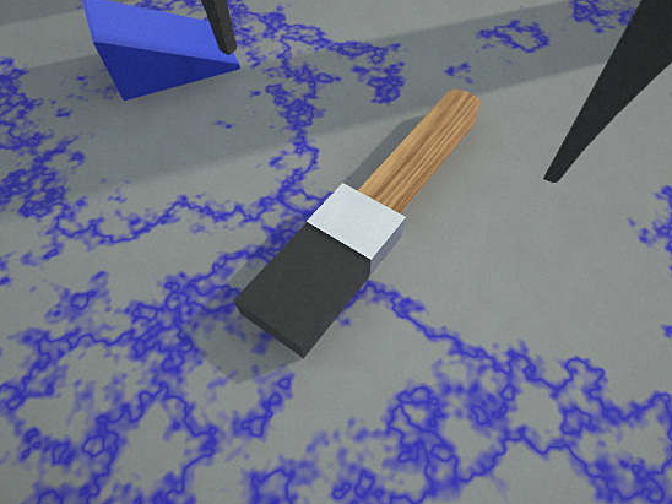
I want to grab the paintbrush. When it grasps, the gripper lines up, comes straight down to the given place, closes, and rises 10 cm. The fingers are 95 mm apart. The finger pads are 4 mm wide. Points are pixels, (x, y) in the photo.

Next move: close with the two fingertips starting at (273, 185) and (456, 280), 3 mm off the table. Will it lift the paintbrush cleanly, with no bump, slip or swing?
Yes.
